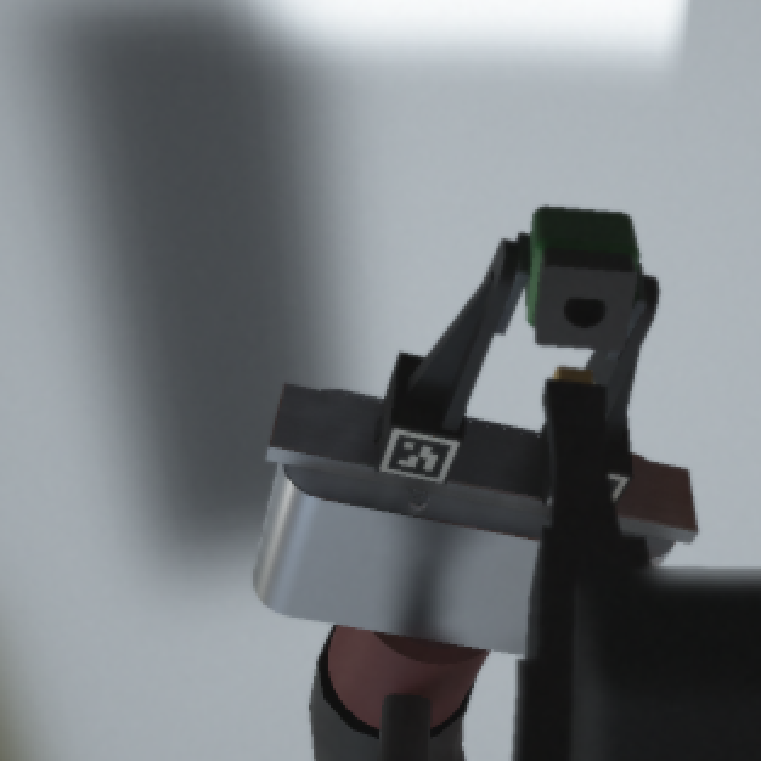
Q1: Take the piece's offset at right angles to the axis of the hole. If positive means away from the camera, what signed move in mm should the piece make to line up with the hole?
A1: -2 mm
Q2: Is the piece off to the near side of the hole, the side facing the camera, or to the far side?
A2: far
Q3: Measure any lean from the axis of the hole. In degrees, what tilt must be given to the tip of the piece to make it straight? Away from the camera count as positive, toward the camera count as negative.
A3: -6.4°
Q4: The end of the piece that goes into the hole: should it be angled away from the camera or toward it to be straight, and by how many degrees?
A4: Toward the camera, 6.4°
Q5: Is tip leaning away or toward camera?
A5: away
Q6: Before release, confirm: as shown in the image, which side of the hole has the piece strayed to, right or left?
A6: Left
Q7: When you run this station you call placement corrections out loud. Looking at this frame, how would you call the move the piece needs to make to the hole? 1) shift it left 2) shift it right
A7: 2
